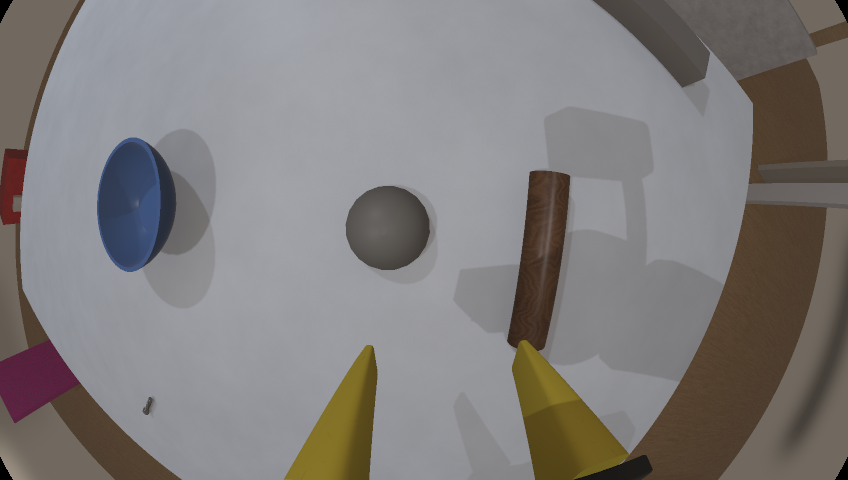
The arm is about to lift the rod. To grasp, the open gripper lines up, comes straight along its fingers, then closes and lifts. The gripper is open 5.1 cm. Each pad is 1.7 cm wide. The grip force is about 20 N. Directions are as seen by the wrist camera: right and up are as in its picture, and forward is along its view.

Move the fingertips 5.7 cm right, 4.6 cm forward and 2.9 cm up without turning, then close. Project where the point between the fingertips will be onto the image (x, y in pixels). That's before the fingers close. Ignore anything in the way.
[548, 266]

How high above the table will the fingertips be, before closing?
1.5 cm

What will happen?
It's held firmly, and lifts cleanly.

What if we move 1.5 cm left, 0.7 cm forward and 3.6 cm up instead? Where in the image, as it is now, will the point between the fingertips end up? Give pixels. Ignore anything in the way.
[404, 258]
